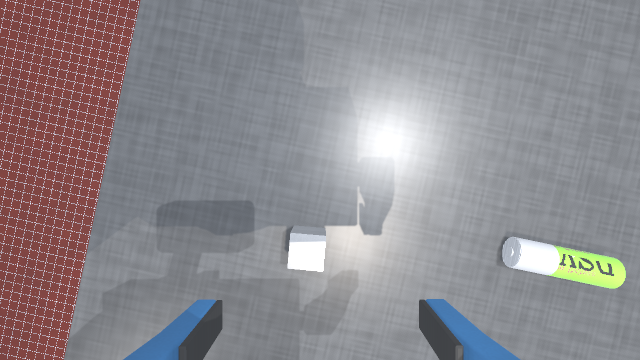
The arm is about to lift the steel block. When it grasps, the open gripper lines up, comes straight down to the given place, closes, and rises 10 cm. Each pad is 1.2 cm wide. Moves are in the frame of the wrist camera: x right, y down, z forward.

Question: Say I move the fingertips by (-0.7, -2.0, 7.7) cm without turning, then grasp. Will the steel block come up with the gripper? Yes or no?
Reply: Yes
